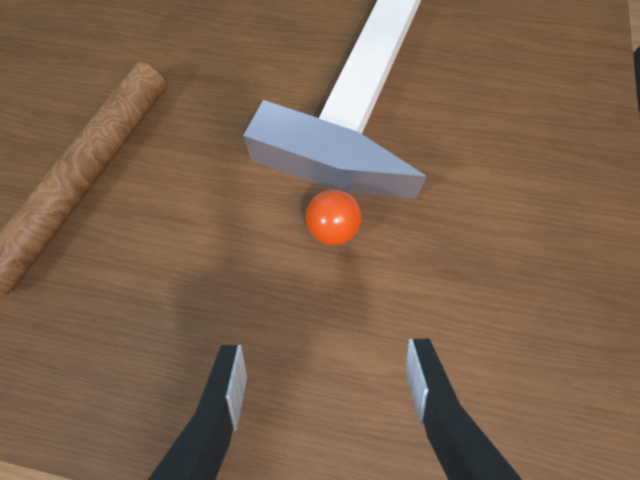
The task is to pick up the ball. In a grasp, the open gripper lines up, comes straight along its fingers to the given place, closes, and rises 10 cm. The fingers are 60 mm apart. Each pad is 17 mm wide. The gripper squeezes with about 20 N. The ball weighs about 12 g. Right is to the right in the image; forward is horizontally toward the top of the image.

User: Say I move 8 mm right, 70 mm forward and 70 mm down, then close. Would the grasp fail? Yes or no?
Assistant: Yes

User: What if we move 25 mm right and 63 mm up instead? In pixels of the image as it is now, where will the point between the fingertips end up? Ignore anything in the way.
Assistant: (441, 341)

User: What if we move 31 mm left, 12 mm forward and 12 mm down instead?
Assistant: (249, 329)
